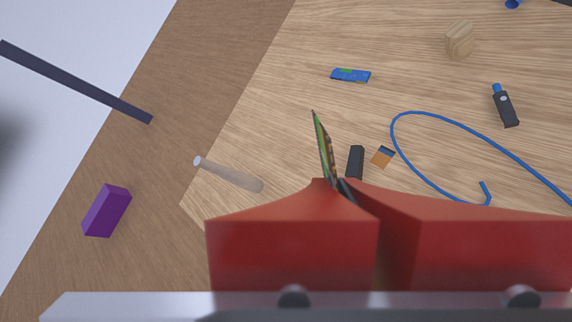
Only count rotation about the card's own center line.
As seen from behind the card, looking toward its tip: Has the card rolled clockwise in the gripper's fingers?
No
